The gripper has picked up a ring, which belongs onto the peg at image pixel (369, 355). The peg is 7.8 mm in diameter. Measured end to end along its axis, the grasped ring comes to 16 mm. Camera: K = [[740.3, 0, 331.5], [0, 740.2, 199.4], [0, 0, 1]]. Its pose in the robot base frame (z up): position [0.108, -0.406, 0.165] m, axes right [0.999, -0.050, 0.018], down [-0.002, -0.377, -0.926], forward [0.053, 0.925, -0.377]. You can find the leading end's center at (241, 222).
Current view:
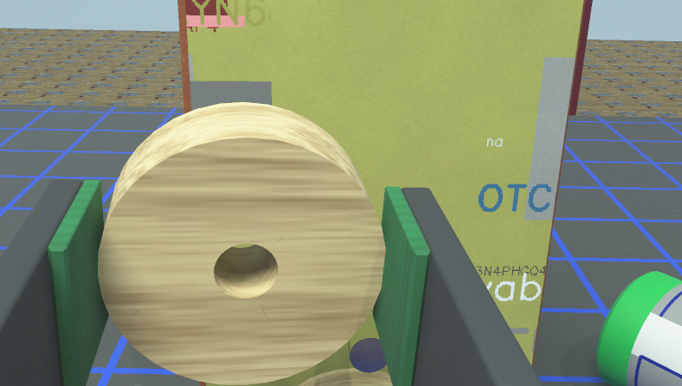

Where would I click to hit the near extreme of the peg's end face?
(369, 337)

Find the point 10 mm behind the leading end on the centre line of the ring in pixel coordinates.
(244, 252)

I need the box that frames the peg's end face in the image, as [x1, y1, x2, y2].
[349, 337, 390, 372]

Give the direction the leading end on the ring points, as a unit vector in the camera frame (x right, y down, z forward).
[-0.15, -0.43, 0.89]

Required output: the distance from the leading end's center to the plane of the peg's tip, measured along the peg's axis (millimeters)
4.0

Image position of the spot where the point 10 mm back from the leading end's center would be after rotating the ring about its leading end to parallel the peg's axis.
(237, 249)

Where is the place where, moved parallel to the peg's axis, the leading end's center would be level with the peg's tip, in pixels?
(242, 213)

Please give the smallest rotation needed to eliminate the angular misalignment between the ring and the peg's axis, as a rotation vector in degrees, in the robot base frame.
[-4, 0, -6]

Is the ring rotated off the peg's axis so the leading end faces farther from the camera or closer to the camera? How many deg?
3.8° closer

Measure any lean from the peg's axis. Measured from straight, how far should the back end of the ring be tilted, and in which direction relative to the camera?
3.8°, toward the camera

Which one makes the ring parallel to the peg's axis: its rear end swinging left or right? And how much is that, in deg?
5.9° left

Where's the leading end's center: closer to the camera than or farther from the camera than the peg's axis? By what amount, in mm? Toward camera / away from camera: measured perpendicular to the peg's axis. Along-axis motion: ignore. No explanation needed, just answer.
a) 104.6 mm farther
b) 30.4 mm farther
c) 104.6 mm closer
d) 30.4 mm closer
d

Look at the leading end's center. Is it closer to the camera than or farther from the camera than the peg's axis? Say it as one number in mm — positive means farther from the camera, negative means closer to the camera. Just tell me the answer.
-30.4

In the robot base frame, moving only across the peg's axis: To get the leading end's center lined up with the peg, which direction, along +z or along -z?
-z

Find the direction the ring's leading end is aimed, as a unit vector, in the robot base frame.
[-0.11, 0.99, 0.06]

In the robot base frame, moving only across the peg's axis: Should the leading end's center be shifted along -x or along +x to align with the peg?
+x
